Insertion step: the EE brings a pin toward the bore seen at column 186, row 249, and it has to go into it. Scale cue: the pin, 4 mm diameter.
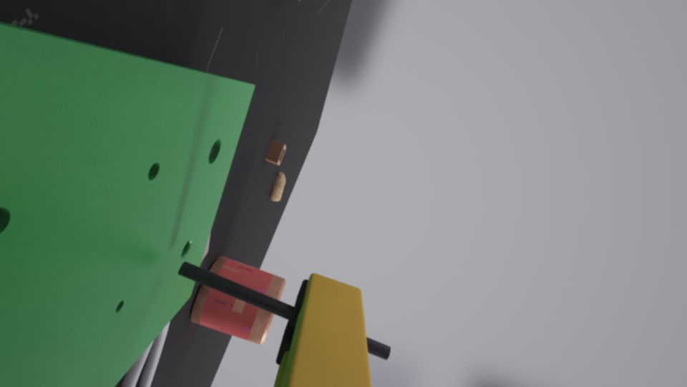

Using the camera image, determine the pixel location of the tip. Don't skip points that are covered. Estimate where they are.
(181, 267)
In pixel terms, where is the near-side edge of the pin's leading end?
(180, 267)
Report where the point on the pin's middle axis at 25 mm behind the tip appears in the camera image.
(262, 301)
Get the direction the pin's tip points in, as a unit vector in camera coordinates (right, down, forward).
[-0.91, -0.41, -0.08]
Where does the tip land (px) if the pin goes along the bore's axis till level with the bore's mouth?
(168, 263)
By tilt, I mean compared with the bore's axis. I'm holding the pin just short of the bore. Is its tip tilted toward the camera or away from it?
Toward the camera.
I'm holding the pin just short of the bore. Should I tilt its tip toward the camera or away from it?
Away from the camera.
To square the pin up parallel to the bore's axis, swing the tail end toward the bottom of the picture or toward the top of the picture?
Up
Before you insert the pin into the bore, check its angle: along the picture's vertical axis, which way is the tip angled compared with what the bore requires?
Up
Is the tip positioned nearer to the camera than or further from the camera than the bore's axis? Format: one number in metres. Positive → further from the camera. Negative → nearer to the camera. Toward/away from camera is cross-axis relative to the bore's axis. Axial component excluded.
-0.011
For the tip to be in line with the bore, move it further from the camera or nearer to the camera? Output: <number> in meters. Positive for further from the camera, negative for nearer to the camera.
0.011
